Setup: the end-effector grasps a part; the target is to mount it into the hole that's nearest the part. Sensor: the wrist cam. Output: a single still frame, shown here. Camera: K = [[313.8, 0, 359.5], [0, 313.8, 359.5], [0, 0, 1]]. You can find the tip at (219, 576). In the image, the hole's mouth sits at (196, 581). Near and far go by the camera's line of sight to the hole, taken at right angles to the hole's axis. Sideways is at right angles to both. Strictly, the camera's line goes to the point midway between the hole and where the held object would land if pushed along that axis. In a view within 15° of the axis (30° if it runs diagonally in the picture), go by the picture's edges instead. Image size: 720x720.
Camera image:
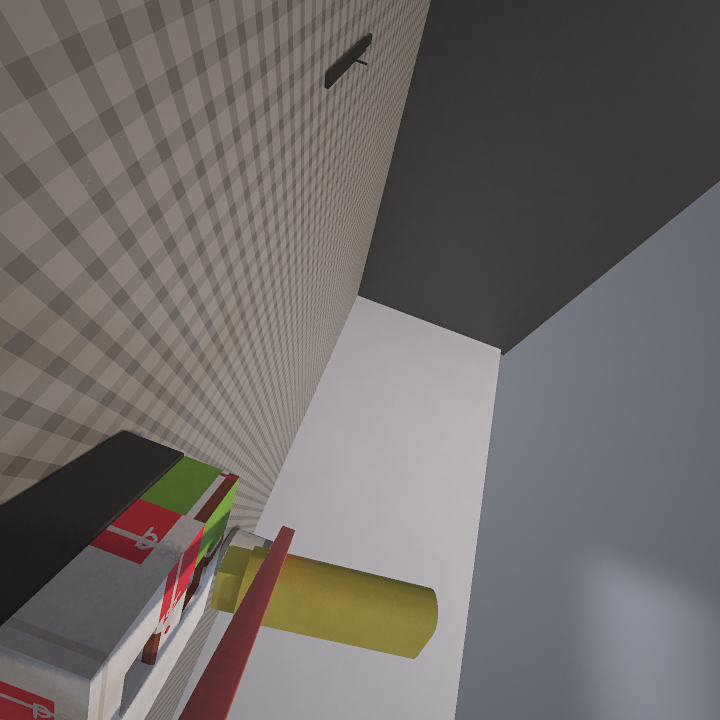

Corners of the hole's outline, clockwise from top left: (212, 543), (201, 586), (180, 620), (191, 575)
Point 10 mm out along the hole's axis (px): (224, 592)
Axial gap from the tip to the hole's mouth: 6.5 mm
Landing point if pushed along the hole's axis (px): (201, 569)
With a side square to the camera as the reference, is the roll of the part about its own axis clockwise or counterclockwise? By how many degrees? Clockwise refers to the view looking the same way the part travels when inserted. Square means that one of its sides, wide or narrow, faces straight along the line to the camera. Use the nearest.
29° clockwise
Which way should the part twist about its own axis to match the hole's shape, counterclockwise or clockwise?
Clockwise
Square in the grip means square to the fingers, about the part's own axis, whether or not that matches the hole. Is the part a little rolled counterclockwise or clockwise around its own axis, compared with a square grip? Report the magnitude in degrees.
23° counterclockwise
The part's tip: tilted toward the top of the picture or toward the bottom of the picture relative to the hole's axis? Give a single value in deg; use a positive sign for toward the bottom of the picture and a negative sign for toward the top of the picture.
6
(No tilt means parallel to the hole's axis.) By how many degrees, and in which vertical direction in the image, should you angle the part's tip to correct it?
6° up
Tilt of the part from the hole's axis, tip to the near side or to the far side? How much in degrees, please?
2° to the near side
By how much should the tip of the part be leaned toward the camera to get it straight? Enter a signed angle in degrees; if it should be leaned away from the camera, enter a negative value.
-2°
